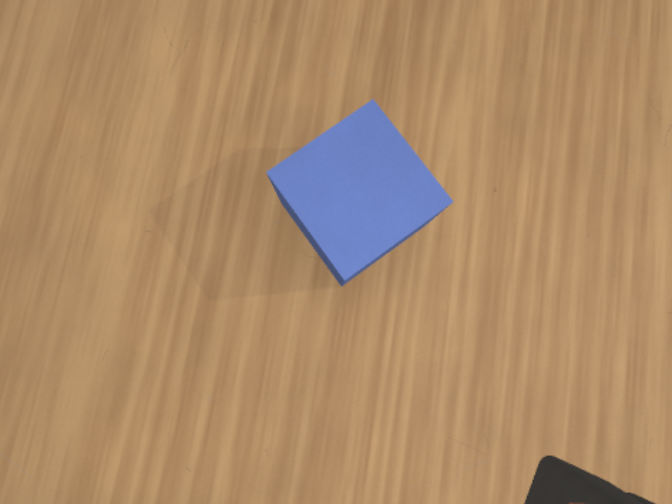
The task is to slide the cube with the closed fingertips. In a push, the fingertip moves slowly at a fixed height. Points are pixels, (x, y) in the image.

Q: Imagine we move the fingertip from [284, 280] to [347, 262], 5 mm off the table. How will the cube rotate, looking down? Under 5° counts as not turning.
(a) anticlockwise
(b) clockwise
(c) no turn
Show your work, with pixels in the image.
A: In the image, it goes mostly right.
The center of mass is at [355, 202]. Projected to the push's height, it's at [353, 212].
The push's line passes below the center of mass.
Pushing right, below the center of mass, turns it counterclockwise.
Answer: a
